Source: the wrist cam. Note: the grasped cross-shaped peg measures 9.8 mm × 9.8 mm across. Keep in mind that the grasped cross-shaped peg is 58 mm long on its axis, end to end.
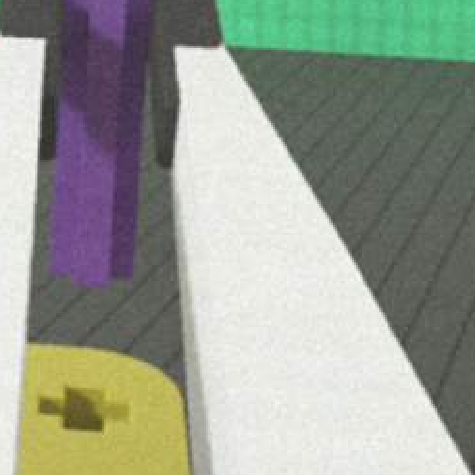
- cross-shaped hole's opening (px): (84, 406)
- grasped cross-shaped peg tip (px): (90, 272)
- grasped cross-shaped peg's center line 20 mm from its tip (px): (100, 109)
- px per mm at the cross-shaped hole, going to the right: 8.3
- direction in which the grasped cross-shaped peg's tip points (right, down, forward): [-0.04, 0.97, 0.23]
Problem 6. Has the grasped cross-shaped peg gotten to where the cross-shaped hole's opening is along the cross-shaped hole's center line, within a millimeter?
no
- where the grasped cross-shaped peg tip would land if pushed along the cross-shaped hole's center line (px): (81, 403)
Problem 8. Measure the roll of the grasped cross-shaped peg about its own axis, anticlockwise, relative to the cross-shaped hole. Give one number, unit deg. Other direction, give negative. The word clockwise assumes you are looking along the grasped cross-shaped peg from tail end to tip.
2
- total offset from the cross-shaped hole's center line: 0.0007 m
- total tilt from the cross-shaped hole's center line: 0 degrees
